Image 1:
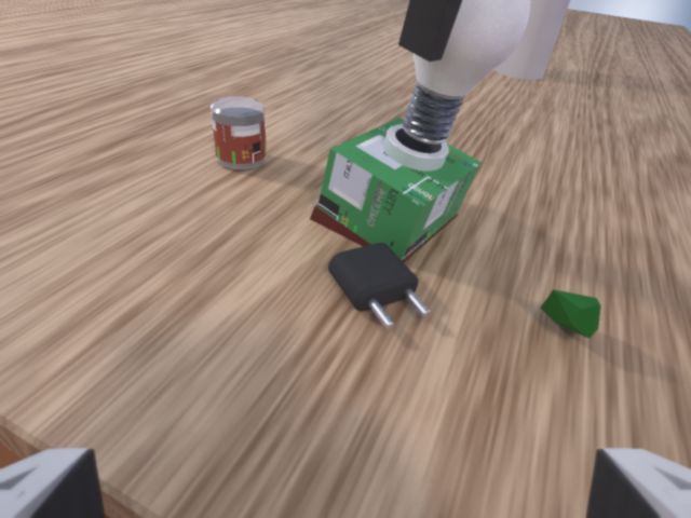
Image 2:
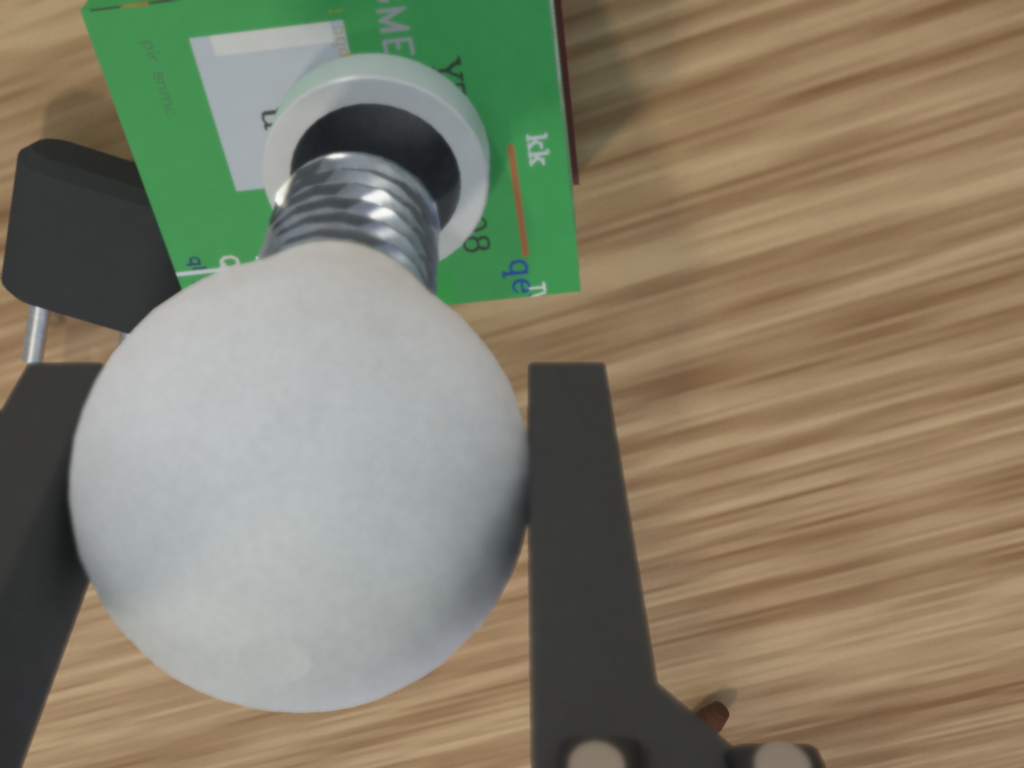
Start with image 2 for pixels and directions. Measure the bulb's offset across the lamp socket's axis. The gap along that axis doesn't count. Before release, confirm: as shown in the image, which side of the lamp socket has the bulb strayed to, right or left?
Left
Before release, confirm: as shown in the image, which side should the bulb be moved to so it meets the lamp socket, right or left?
Right
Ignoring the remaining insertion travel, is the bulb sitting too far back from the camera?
Yes.
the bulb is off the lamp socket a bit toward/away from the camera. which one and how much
away, 4 mm
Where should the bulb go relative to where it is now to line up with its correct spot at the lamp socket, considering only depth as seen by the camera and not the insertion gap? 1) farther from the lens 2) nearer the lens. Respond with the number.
2
